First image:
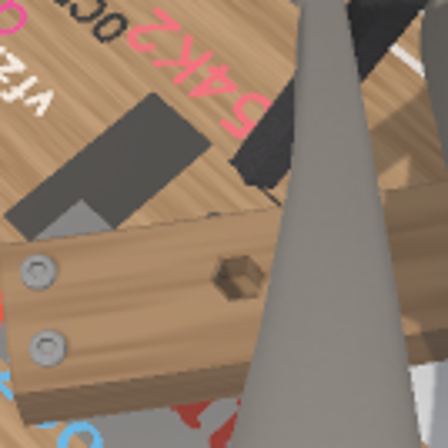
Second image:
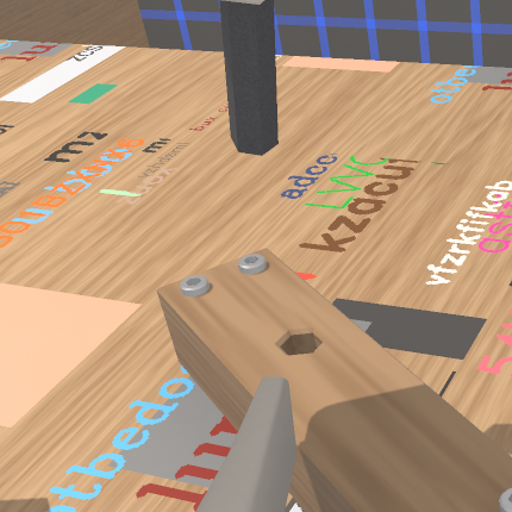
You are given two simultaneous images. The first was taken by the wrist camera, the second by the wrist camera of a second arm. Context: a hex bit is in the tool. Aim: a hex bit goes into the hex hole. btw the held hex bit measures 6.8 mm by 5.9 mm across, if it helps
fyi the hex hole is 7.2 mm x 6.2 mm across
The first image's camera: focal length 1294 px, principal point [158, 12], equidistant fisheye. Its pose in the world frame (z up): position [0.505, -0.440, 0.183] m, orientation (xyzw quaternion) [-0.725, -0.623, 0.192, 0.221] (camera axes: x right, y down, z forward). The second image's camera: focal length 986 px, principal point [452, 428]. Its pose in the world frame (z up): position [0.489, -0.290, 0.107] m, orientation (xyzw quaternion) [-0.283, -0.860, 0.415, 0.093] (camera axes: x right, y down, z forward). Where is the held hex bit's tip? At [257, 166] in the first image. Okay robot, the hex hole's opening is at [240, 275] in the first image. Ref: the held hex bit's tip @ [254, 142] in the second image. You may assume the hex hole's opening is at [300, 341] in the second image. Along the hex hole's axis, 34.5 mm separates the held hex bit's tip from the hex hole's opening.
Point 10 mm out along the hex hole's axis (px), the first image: [244, 246]
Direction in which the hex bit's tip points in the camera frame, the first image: [-0.32, 0.57, 0.75]
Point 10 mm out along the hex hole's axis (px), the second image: [289, 289]
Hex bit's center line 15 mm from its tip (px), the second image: [249, 49]
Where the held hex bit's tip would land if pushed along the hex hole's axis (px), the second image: [297, 342]
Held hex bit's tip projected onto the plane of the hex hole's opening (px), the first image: [240, 279]
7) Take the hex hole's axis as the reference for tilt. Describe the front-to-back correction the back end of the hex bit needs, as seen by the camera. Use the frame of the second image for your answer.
Leaning away from the camera
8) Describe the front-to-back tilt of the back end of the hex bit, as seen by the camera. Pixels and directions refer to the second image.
Leaning toward the camera
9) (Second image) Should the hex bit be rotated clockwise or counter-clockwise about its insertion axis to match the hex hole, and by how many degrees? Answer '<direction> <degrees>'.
counter-clockwise 9
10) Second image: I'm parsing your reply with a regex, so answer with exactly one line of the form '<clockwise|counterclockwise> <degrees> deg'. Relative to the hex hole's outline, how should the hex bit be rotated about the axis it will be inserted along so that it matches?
counterclockwise 9 deg
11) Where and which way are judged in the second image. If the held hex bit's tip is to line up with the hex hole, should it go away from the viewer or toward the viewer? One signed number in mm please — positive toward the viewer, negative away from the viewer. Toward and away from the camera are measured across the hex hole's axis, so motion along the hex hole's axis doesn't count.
0
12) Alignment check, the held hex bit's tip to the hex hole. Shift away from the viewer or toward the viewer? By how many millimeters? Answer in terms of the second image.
0 mm
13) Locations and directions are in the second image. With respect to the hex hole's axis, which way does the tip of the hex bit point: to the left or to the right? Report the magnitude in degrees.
Left, 7°
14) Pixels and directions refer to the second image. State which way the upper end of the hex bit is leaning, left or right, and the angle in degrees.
Right, 7 degrees
